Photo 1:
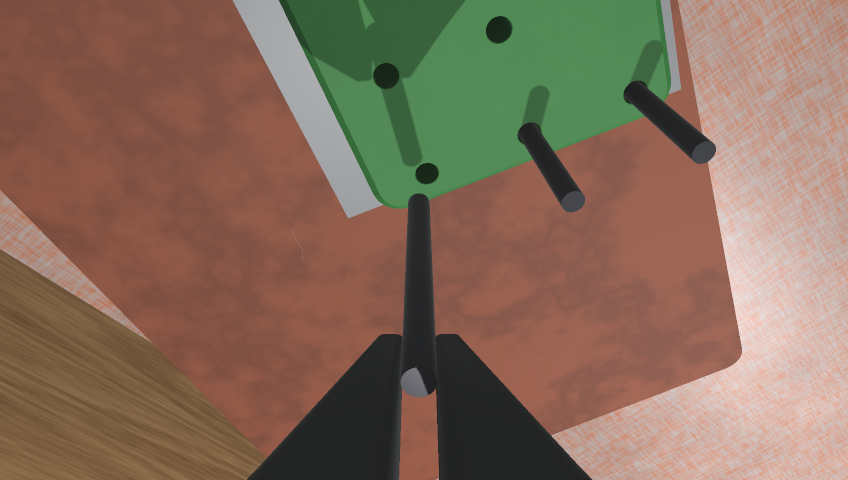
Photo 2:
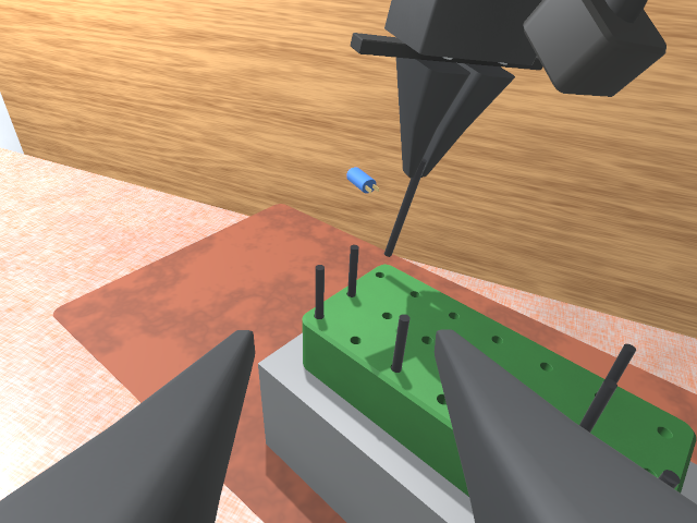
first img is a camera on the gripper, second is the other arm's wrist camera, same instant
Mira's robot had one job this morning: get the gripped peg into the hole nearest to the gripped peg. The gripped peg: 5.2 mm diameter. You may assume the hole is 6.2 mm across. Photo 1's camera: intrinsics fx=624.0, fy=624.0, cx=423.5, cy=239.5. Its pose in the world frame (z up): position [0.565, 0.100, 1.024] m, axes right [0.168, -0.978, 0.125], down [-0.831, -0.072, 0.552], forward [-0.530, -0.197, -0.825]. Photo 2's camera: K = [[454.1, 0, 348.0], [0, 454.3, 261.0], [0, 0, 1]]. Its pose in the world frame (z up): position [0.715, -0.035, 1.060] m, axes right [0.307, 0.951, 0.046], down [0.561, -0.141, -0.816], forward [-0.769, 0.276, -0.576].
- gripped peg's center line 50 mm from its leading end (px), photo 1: [419, 311]
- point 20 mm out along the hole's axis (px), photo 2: [382, 249]
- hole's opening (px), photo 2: [380, 274]
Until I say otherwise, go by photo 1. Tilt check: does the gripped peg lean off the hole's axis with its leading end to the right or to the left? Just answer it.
right
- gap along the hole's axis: 16 mm
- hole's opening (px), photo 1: [426, 173]
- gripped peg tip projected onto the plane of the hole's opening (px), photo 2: [385, 273]
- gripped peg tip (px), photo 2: [387, 254]
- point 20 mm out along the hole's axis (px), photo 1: [437, 212]
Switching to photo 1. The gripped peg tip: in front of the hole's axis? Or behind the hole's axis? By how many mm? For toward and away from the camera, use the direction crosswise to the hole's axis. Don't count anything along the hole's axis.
in front, 1 mm
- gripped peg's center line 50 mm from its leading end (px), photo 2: [411, 189]
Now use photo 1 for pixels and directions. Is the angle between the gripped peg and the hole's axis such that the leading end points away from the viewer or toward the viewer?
away
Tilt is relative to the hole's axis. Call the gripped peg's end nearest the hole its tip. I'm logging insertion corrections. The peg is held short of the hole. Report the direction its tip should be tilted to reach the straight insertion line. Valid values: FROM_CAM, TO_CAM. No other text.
TO_CAM
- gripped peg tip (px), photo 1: [418, 203]
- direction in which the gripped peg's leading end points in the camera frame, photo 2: [-0.22, 0.74, 0.63]
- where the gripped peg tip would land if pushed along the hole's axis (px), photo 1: [411, 173]
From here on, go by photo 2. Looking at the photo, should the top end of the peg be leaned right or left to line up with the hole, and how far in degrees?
Left, 11°
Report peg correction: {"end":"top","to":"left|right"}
{"end":"top","to":"left"}
